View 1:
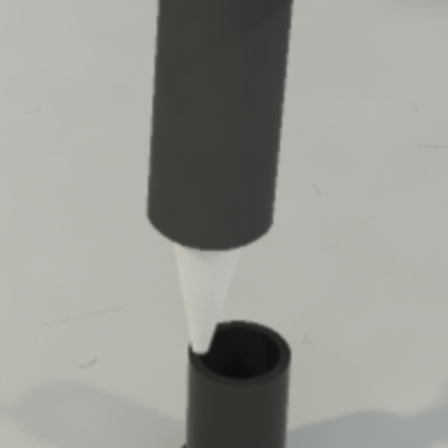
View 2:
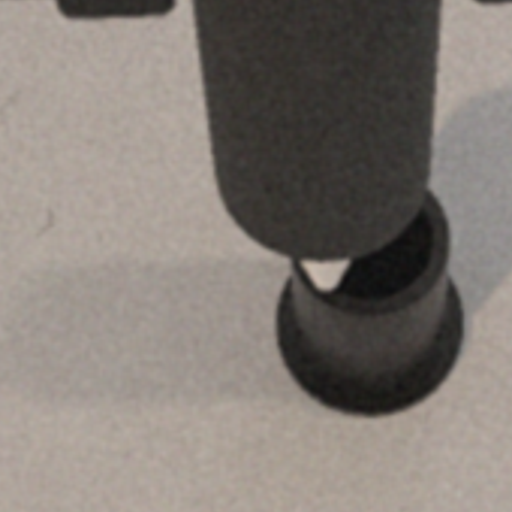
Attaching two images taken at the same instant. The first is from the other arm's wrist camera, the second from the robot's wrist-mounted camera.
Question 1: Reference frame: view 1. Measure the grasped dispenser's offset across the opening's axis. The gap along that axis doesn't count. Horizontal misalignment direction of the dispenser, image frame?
left
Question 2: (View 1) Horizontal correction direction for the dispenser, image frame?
right
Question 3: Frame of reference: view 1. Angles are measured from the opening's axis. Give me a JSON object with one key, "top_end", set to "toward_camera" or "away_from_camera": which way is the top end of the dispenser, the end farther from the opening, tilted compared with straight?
{"top_end": "away_from_camera"}
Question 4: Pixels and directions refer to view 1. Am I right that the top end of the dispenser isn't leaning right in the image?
No
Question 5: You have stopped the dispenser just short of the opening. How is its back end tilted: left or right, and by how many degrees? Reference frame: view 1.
Right, 2°
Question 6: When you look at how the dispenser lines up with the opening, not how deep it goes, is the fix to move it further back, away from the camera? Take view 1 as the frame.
Yes
